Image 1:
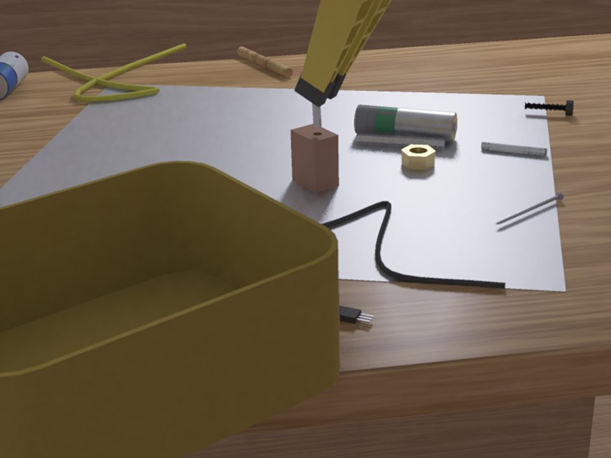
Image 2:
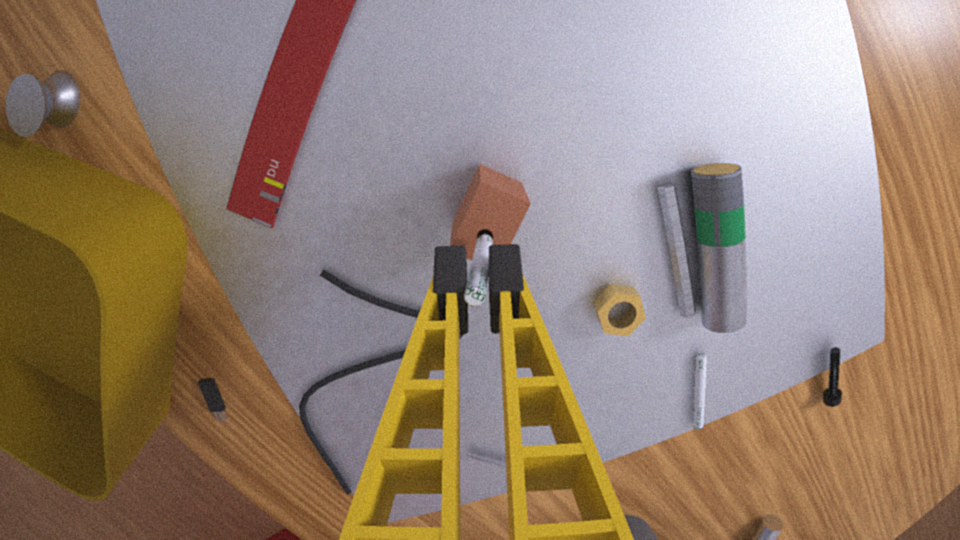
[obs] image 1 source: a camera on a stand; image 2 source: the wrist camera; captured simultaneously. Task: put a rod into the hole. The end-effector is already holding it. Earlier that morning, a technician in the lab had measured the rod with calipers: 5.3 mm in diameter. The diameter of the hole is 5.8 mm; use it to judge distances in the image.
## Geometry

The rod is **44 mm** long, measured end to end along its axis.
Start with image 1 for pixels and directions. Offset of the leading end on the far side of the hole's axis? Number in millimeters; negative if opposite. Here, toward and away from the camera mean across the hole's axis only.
0

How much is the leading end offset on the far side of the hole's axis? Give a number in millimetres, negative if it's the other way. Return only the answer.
0

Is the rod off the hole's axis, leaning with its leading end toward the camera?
no

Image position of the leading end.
(317, 126)

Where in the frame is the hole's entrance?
(317, 133)

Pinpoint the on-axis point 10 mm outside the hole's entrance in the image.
(317, 118)

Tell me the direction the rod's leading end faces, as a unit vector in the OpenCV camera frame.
[0.06, 0.86, 0.50]

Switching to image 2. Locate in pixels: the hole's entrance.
(484, 237)

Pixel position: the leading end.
(485, 241)

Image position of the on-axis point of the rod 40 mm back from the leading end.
(475, 290)

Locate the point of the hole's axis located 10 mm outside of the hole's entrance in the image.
(485, 246)

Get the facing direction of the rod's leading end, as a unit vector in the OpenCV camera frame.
[0.07, -0.37, 0.93]

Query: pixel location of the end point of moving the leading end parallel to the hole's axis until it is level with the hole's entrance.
(484, 237)

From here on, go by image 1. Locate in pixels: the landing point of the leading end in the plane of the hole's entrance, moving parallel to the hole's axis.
(317, 133)
